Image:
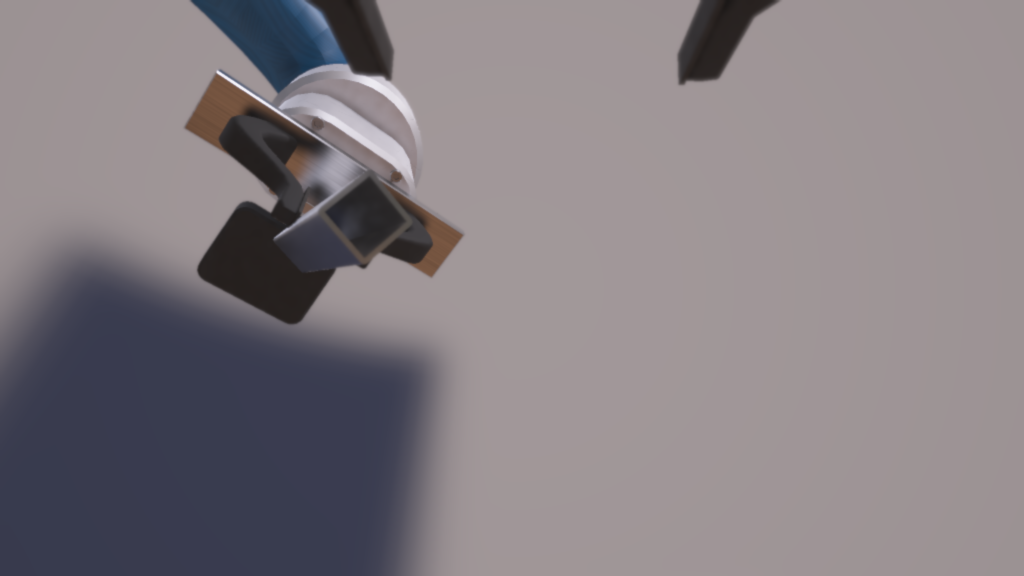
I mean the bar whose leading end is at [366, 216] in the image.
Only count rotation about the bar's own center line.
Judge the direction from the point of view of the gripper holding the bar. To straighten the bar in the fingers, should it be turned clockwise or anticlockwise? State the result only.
clockwise
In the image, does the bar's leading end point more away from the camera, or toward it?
toward
